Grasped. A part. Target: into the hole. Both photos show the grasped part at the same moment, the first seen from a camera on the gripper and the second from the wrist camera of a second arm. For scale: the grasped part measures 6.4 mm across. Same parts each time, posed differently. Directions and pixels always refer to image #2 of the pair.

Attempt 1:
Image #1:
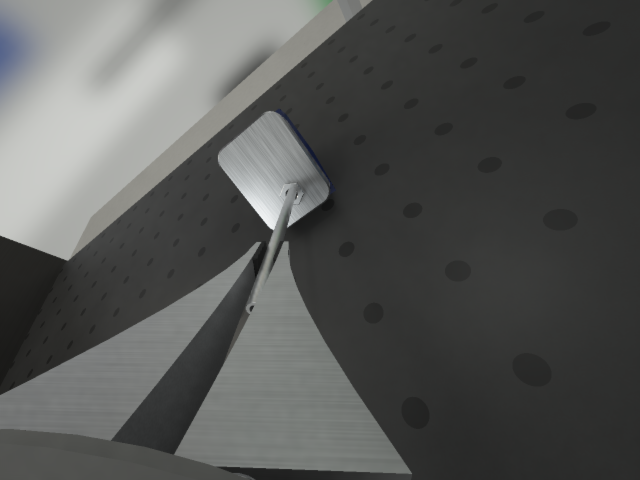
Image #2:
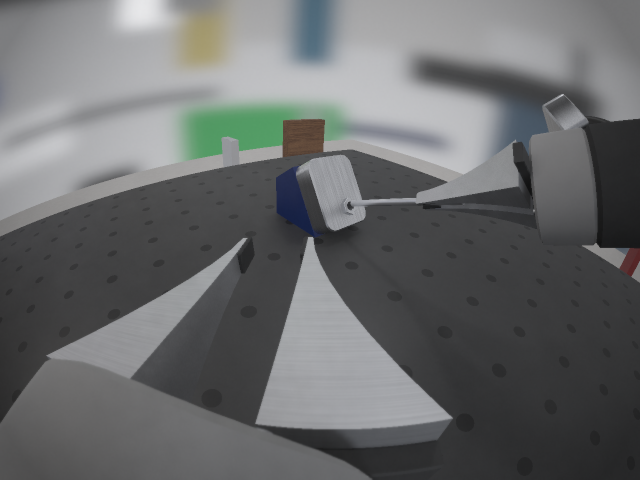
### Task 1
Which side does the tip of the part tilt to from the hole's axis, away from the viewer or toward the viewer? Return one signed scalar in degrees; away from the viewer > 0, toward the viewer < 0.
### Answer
5
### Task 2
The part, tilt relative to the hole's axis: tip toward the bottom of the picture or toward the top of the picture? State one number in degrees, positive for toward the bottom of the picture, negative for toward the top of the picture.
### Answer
-9
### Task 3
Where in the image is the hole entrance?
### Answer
(350, 206)
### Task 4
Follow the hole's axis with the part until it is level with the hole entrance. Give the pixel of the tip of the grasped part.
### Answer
(351, 203)
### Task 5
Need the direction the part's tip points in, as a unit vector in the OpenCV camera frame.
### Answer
[-0.55, -0.08, 0.83]

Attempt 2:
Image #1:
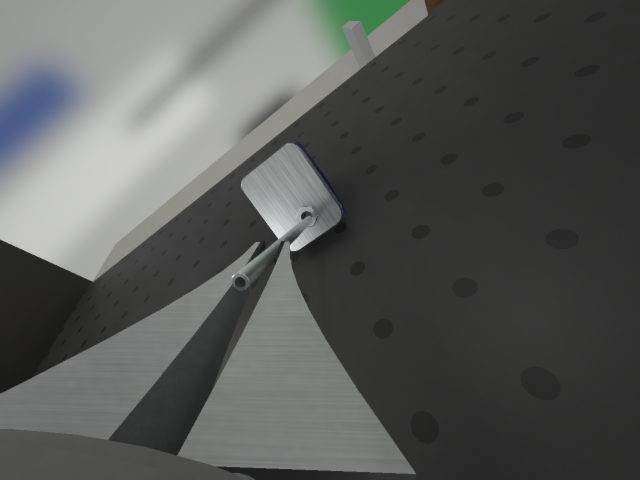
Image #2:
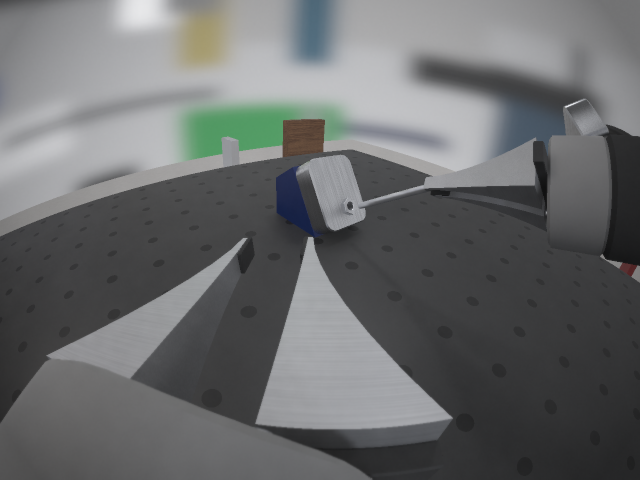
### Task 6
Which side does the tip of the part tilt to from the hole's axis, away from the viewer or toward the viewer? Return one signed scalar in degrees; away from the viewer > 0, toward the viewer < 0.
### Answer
4
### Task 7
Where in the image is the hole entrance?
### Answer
(350, 206)
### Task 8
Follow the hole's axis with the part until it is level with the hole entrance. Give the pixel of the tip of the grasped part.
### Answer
(352, 208)
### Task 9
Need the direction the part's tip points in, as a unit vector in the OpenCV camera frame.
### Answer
[-0.53, 0.08, 0.84]

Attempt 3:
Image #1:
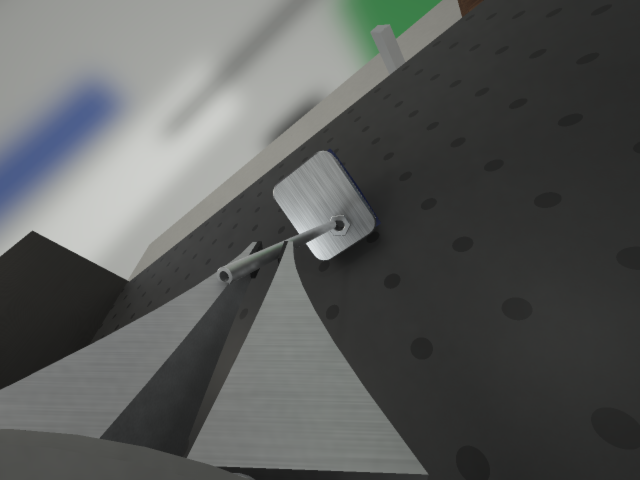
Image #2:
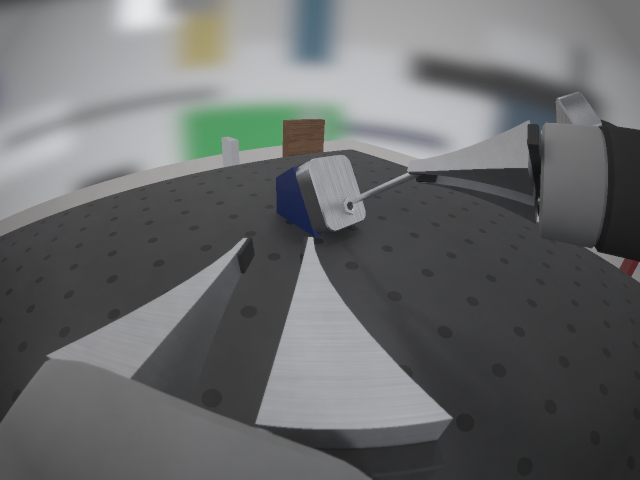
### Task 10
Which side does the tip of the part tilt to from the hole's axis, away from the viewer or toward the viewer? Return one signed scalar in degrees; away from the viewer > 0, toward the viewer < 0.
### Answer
8
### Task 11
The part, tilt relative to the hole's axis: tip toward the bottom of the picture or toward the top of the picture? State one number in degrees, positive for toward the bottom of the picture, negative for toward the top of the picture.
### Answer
5
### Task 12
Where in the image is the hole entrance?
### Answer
(350, 206)
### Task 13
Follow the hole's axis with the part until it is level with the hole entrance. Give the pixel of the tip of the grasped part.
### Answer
(348, 202)
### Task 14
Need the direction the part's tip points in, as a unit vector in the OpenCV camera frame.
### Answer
[-0.45, 0.13, 0.89]

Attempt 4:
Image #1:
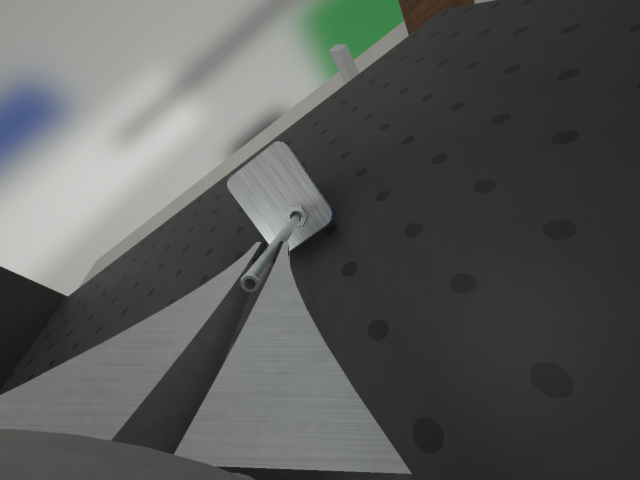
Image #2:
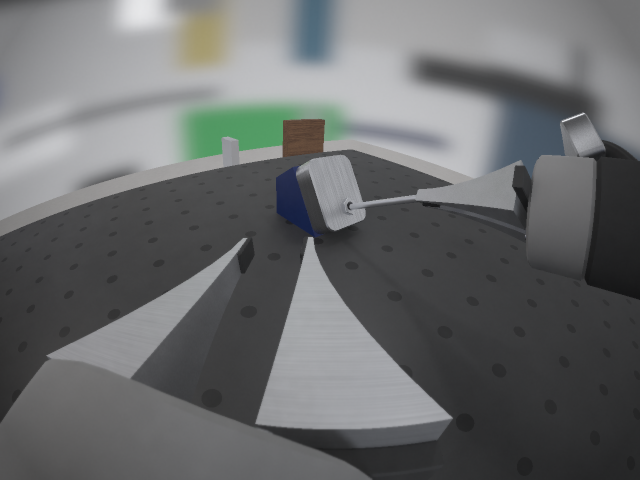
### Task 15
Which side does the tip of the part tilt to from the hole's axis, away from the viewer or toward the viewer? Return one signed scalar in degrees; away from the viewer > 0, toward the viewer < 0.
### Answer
3
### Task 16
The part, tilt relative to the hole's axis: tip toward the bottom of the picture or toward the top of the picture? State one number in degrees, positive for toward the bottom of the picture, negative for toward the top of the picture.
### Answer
-5
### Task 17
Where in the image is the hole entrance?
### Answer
(350, 206)
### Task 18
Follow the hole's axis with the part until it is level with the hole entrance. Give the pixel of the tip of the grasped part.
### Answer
(350, 207)
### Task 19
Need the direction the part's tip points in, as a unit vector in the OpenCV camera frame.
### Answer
[-0.57, 0.00, 0.82]

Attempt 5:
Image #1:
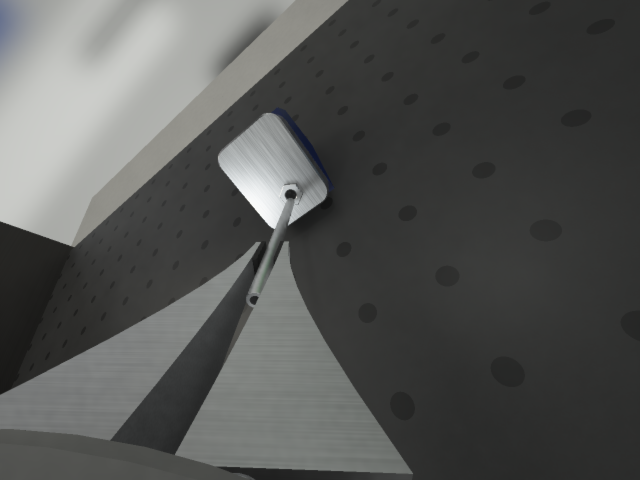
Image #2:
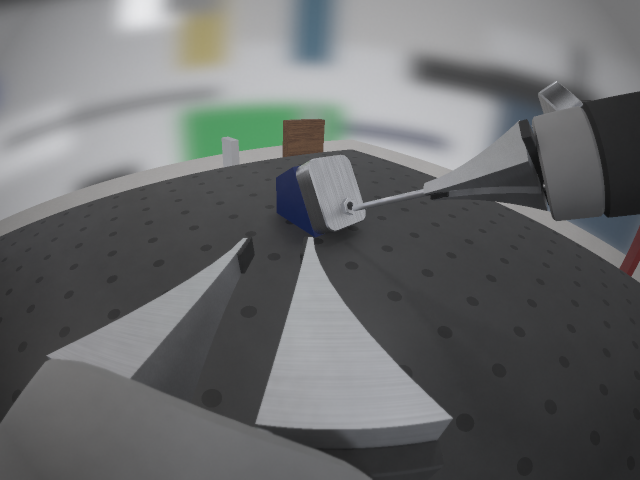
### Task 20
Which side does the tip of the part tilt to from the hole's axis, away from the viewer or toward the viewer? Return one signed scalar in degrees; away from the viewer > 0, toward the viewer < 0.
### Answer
-2
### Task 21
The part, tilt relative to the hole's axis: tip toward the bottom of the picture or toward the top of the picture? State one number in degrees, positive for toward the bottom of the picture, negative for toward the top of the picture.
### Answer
-1
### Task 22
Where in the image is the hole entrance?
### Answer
(350, 206)
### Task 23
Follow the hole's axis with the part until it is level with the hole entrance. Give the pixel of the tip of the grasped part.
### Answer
(350, 209)
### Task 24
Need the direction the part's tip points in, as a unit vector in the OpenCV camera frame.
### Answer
[-0.62, 0.08, 0.78]
